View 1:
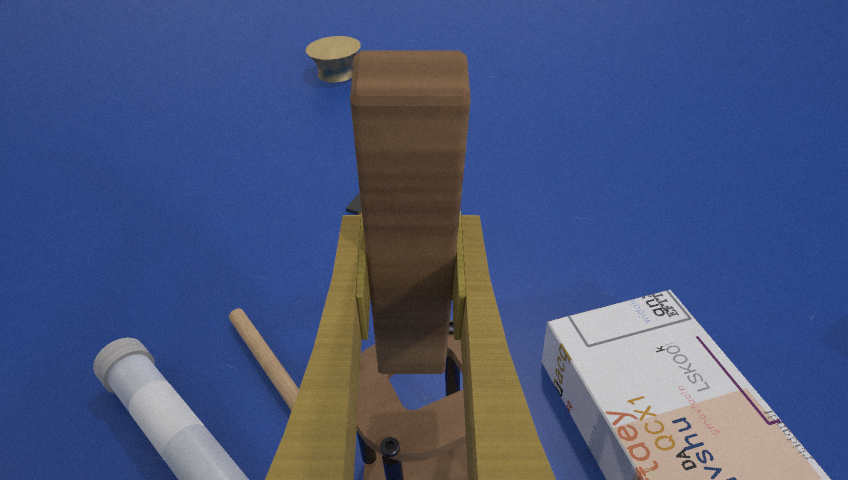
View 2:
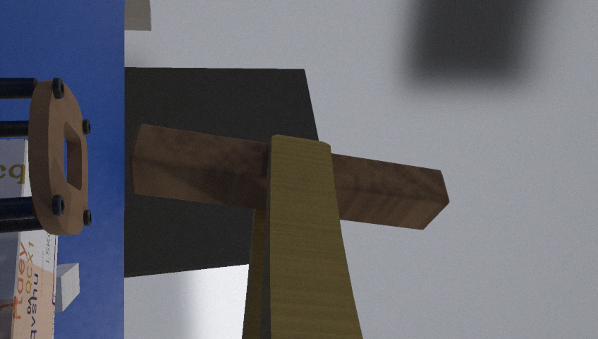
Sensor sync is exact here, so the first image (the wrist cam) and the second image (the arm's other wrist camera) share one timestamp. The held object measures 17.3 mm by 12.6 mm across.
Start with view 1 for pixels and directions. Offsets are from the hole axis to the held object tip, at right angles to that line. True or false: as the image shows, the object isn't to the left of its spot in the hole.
False

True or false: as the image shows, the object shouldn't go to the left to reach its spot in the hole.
True

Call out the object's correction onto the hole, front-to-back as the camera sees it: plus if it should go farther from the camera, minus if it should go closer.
+4.1 mm

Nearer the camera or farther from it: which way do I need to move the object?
Farther from it.

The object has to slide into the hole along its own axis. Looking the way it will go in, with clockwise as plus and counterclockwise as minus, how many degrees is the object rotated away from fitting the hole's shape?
+25°

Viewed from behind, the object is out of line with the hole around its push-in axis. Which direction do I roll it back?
Counterclockwise

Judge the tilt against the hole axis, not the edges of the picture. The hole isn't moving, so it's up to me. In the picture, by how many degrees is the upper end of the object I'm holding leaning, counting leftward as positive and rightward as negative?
-2°

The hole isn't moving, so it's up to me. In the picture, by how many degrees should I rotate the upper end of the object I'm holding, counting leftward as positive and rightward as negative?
2°

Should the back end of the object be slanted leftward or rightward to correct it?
It should be slanted leftward.

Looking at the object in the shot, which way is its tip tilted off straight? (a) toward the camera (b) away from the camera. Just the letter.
b

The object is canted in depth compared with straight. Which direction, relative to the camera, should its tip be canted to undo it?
Toward the camera
